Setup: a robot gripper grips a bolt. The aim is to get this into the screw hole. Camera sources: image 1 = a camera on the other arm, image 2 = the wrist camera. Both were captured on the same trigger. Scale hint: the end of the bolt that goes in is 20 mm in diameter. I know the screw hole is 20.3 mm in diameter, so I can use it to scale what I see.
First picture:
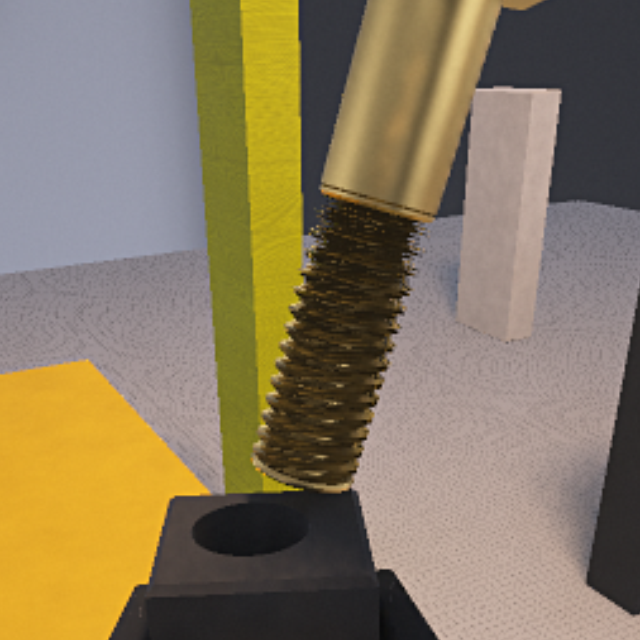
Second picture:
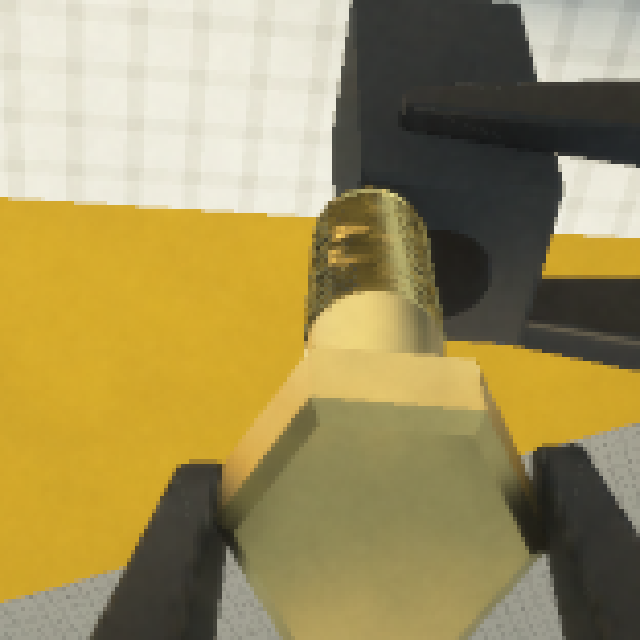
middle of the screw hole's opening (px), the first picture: [250, 527]
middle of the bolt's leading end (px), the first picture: [301, 472]
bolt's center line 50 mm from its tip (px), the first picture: [381, 187]
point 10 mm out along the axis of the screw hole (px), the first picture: [246, 474]
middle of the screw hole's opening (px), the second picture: [435, 275]
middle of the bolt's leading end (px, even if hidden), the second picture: [369, 241]
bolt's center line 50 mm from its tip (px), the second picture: [375, 364]
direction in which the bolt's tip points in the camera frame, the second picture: [-0.03, -0.41, 0.91]
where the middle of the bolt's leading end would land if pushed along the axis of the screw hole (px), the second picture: [368, 226]
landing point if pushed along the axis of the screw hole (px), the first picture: [302, 493]
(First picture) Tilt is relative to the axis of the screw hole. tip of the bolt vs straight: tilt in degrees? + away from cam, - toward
-3°
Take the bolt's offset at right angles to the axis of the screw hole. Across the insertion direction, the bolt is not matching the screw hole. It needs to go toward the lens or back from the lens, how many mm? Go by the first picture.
Toward the lens, 13.1 mm.
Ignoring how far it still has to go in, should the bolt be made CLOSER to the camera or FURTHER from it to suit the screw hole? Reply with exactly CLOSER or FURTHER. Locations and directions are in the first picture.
CLOSER
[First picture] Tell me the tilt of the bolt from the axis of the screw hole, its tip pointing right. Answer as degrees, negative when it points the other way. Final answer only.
-17
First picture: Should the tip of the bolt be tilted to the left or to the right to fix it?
The tip should be tilted to the right.
